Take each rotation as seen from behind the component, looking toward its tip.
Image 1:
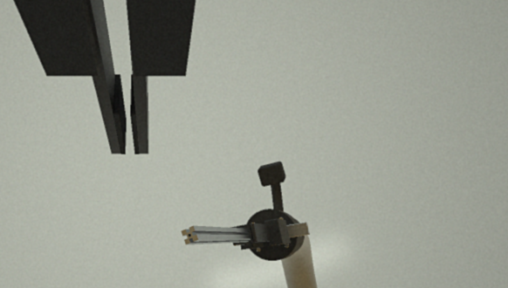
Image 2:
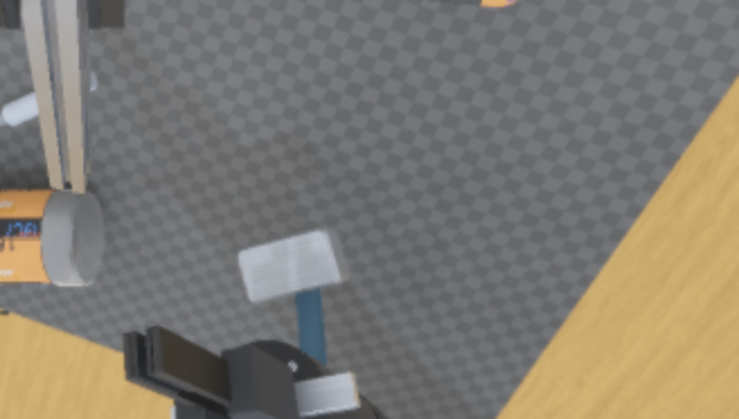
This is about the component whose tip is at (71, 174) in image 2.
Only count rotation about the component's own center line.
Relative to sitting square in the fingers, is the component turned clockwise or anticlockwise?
Clockwise
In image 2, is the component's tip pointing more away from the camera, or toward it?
Away
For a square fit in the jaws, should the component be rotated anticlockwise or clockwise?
Anticlockwise
